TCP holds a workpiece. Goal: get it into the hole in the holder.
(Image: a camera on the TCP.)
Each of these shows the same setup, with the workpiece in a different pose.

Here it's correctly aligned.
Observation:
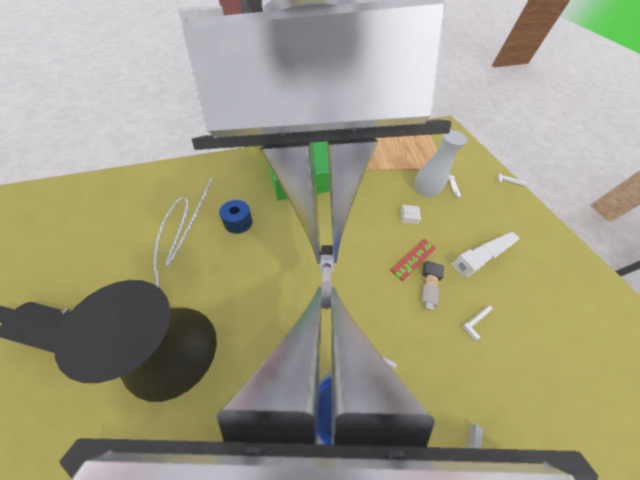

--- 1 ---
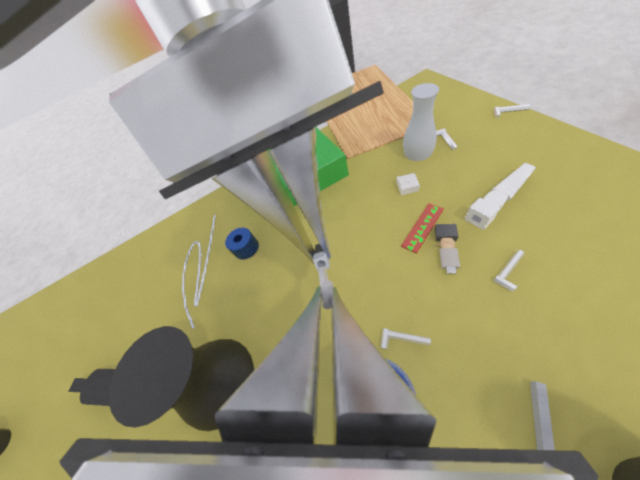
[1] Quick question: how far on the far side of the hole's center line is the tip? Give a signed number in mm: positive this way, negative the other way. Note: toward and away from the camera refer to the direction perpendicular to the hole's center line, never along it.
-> 1.3

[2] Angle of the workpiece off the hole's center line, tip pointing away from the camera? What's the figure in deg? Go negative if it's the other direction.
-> 0.3

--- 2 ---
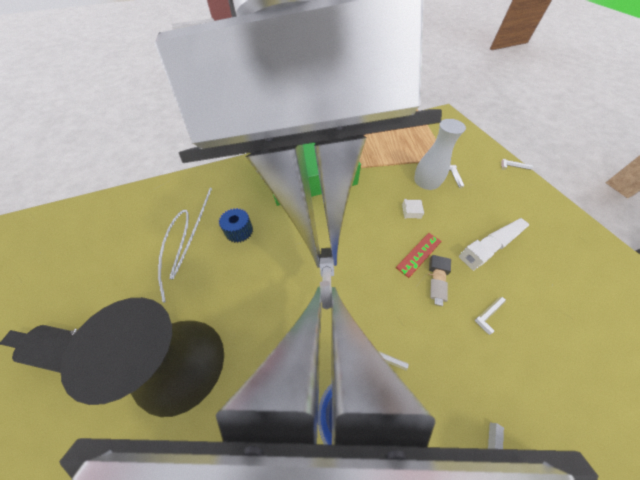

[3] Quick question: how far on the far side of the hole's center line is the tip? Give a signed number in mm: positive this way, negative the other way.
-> 0.0

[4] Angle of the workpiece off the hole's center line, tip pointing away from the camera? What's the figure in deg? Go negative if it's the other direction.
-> 0.0

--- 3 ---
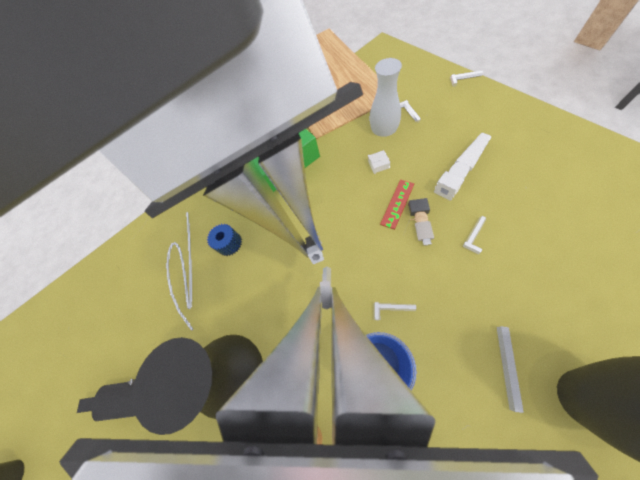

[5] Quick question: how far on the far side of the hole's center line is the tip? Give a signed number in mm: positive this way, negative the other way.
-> -1.1

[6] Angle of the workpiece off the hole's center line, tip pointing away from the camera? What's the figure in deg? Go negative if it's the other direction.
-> 8.8

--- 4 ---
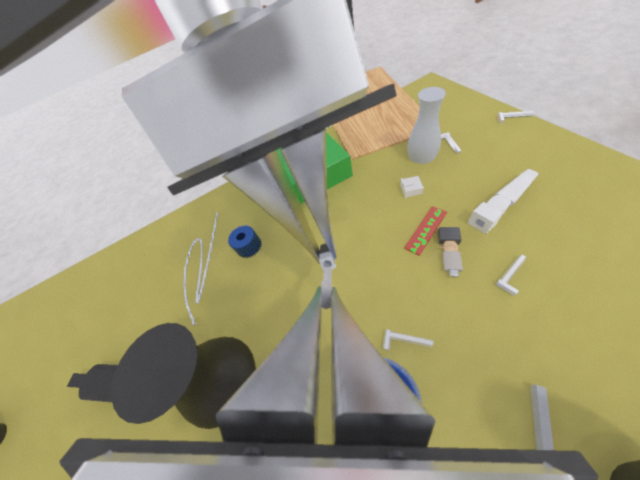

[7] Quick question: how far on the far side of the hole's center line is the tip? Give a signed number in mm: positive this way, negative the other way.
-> 1.5

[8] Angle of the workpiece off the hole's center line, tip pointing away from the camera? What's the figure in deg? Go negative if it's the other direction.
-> 0.9
